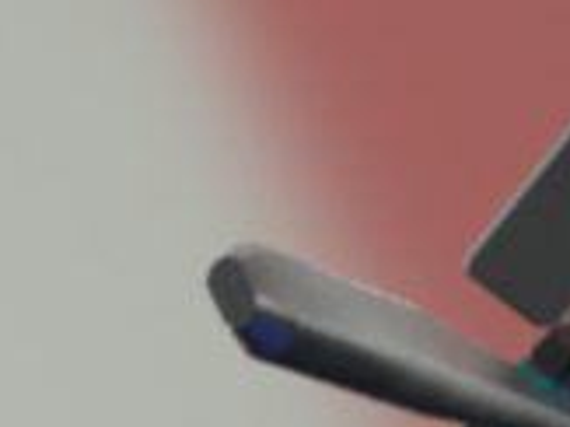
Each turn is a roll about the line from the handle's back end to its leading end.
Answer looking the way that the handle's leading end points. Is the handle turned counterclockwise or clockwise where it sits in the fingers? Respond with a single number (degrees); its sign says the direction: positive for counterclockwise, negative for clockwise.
12
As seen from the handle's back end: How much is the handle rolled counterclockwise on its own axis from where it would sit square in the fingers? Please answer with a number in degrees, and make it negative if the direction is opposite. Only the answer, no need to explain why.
12
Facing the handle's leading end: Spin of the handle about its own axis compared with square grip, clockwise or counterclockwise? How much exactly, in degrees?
Clockwise, 12°
